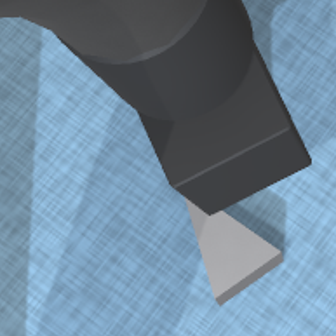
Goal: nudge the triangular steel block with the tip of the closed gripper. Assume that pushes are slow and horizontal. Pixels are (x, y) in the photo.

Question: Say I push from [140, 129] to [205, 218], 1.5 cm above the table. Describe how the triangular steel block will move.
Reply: It slides along with almost no turn.
